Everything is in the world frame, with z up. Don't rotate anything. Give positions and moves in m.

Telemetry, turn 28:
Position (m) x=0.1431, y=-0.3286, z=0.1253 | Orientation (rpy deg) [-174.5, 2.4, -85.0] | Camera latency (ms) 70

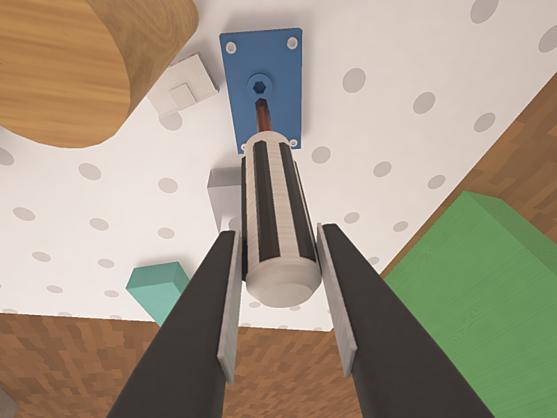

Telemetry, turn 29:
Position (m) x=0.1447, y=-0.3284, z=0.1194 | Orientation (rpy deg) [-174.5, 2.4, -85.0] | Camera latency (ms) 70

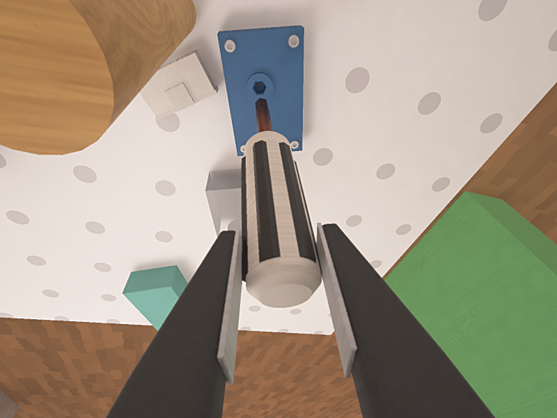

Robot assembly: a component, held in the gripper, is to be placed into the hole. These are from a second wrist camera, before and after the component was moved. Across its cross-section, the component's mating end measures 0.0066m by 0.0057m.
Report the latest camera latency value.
70 ms
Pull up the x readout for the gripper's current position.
0.1447
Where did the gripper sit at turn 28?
x=0.1431, y=-0.3286, z=0.1253
